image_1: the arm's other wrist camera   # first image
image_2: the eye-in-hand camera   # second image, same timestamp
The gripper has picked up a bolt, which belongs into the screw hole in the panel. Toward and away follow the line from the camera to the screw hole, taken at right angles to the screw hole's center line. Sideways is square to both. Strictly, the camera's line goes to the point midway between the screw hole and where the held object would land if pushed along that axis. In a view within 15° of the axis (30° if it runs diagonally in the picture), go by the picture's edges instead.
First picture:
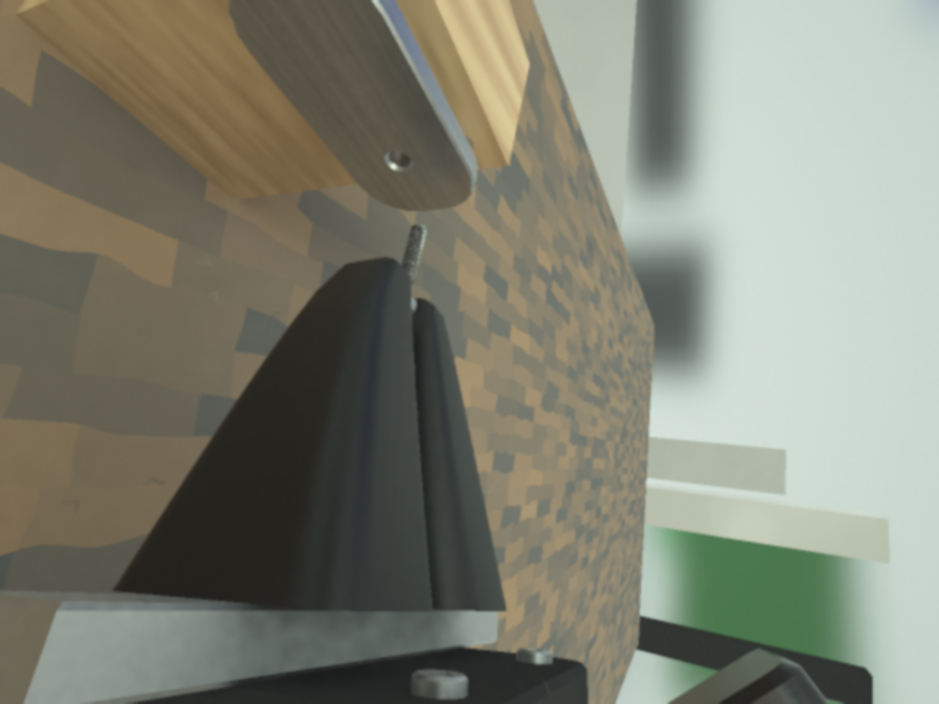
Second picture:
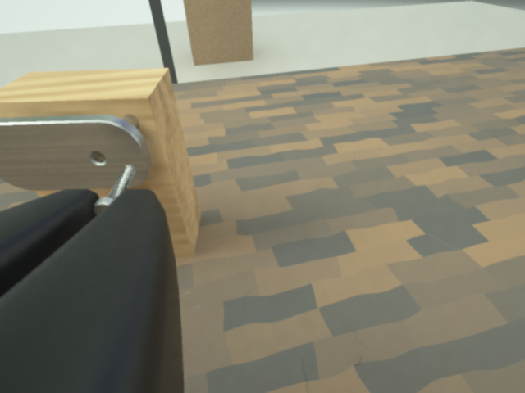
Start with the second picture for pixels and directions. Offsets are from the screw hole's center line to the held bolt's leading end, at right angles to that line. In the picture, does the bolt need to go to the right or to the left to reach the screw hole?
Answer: It needs to go to the left.
